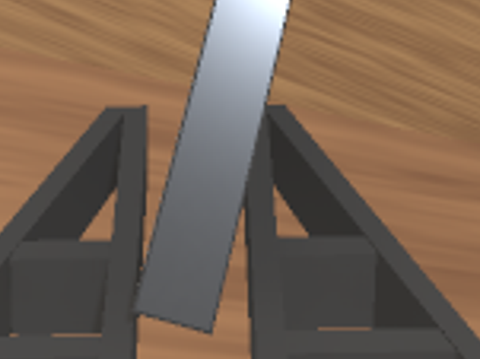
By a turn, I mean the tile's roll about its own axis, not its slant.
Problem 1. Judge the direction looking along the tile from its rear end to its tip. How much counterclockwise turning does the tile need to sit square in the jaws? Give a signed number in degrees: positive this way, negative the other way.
+15
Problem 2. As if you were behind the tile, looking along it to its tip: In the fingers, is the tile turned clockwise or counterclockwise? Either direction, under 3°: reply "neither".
Clockwise
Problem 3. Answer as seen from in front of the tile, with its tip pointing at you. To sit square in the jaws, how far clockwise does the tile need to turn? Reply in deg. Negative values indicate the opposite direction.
+15
